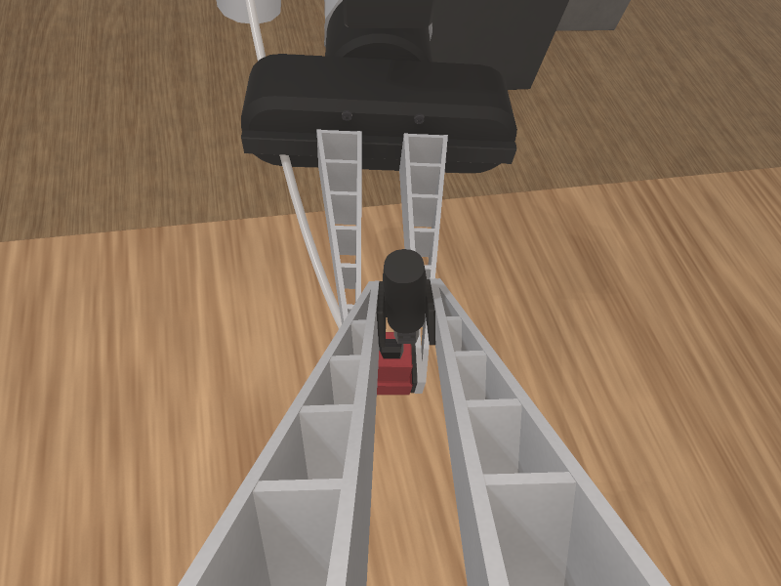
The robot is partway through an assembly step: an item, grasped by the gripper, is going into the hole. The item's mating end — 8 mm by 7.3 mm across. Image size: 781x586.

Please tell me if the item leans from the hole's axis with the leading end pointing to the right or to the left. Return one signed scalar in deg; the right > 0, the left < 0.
+6
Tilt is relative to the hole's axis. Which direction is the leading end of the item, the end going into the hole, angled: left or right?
right
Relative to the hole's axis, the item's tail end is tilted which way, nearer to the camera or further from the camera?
nearer
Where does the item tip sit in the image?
[406, 333]
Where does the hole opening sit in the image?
[391, 348]
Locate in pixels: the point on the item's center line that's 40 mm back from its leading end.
[404, 268]
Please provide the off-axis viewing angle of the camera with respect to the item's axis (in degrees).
24 degrees
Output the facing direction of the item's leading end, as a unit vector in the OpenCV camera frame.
[0.05, 0.47, 0.88]
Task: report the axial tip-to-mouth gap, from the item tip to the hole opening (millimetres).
12.1 mm
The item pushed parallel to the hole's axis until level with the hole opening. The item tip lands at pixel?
[402, 349]
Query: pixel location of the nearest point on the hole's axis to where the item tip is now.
[394, 332]
